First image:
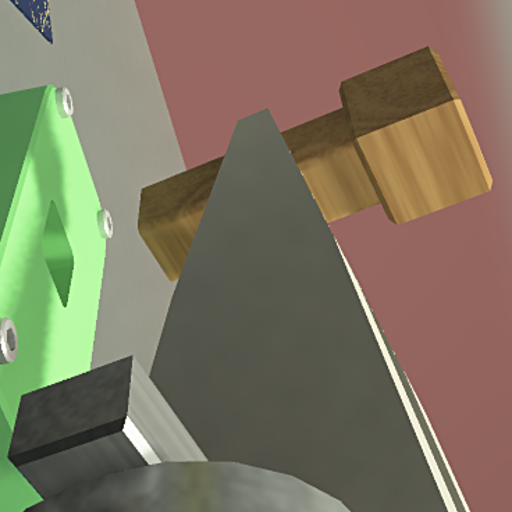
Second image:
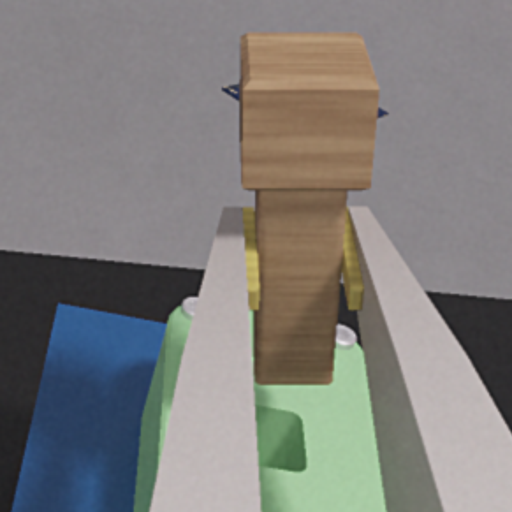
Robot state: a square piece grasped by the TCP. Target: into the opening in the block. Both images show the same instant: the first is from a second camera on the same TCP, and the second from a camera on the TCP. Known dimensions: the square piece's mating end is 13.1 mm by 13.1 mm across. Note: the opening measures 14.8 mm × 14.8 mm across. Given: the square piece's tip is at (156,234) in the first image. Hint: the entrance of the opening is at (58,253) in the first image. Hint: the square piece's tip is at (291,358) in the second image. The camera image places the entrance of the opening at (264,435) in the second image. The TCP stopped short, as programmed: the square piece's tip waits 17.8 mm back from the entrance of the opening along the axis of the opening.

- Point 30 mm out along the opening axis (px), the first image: (225,223)

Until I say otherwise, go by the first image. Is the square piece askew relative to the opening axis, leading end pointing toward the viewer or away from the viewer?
Away

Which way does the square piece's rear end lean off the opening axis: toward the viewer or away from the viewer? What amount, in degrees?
9 degrees toward

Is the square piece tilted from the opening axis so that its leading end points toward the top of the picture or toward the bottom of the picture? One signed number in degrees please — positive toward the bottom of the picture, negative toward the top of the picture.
10
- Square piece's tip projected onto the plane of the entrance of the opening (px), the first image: (59,252)
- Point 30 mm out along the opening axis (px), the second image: (312,303)
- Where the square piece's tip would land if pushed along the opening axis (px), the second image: (264,434)
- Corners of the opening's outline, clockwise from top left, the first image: (52,195), (75,259), (65,313), (40,246)

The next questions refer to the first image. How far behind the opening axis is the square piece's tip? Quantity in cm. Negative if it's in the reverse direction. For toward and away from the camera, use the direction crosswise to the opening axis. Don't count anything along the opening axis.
0.02
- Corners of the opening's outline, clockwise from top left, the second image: (223,399), (301,413), (308,474), (224,460)
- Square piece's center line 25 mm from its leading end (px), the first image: (288,182)

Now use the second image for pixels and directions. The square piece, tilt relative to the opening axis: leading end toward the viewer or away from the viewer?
Away

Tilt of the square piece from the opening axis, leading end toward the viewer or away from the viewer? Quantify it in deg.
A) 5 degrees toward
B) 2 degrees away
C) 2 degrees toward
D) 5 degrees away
D
